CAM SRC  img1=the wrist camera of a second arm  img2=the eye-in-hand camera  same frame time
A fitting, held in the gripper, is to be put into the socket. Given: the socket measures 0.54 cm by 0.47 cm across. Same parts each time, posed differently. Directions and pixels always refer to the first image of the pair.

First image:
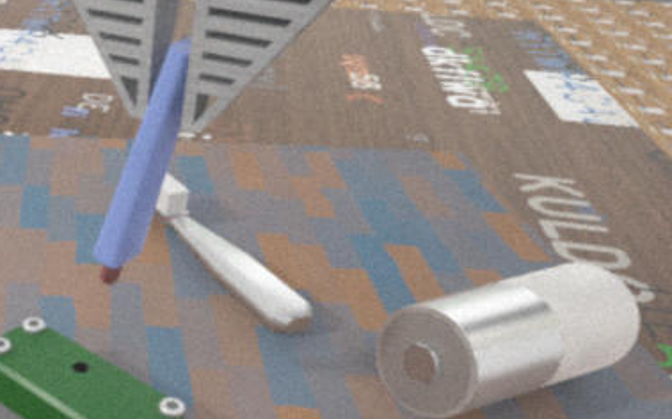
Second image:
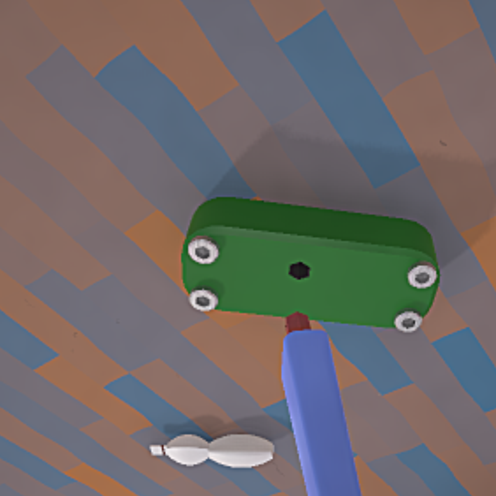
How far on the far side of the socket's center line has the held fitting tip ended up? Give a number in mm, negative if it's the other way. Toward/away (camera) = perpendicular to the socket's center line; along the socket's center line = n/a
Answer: 6.8
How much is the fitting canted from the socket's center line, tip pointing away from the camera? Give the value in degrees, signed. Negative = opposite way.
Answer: 7
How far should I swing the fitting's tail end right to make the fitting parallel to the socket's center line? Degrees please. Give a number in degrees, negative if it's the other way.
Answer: -9
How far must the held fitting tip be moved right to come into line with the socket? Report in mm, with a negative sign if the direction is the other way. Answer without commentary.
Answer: -4.6
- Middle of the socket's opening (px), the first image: [80, 367]
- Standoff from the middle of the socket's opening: 25.9 mm

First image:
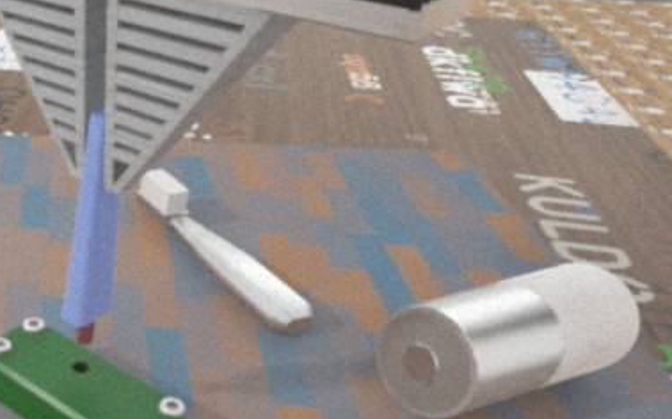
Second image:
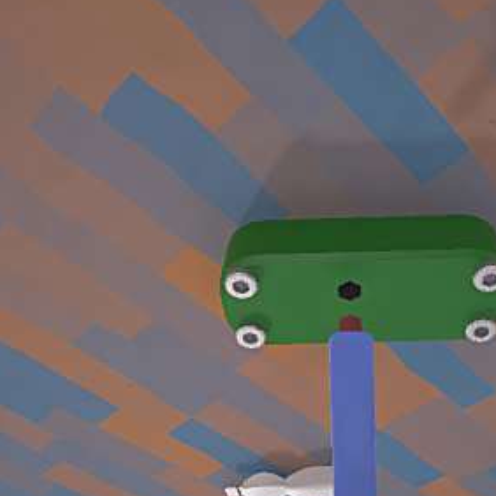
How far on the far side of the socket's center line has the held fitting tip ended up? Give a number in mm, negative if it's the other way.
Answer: 0.0
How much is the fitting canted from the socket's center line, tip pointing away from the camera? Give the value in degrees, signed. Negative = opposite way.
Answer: 0
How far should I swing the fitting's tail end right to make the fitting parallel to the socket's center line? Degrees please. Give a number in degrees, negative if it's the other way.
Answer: 0
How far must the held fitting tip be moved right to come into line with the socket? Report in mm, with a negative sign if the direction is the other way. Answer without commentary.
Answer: 0.0
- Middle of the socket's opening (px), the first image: [80, 367]
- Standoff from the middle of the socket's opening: 9.7 mm

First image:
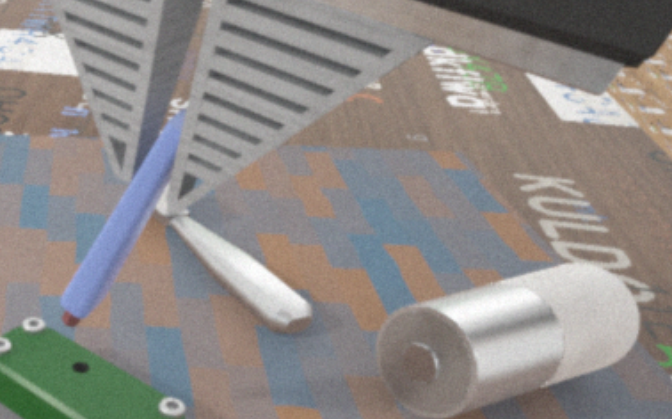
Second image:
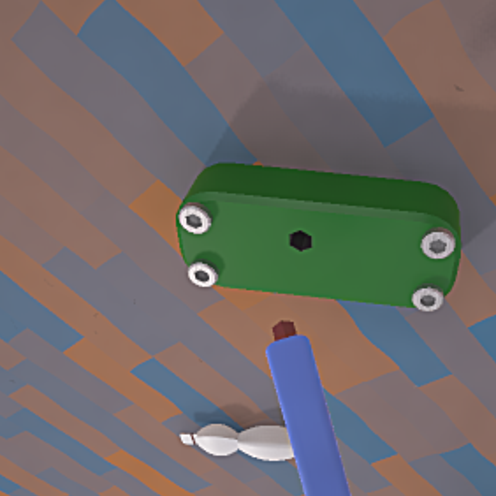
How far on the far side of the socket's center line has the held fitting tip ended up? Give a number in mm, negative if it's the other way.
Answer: -5.5
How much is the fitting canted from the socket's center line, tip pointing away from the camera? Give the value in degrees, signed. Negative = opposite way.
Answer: 13
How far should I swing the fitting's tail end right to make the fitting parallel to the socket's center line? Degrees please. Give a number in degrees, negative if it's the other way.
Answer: -17
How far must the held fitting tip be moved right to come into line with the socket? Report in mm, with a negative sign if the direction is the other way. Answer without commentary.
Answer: 4.2
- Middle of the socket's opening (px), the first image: [80, 367]
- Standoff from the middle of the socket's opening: 19.9 mm
